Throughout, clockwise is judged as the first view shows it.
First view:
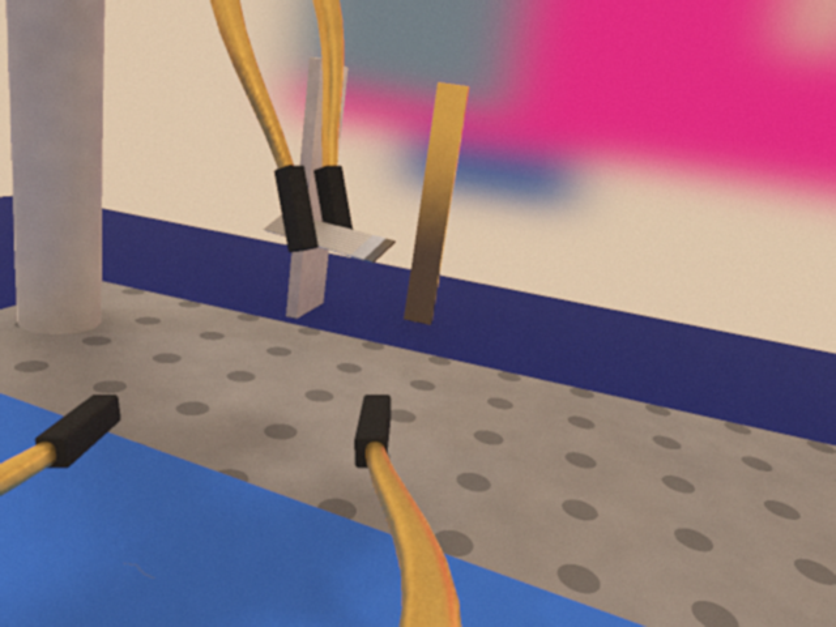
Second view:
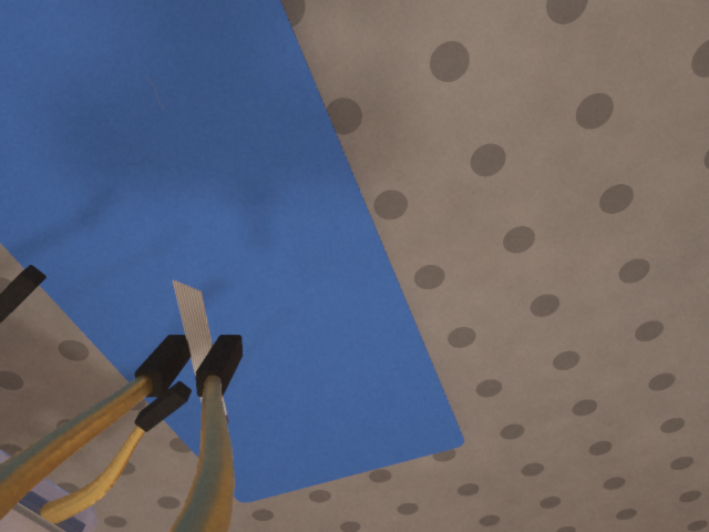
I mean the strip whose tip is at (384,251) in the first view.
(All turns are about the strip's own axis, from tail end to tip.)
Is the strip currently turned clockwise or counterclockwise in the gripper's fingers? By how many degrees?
Counterclockwise, 31 deg
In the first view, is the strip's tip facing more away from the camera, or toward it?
Toward
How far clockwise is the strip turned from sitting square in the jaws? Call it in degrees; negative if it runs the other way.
-31
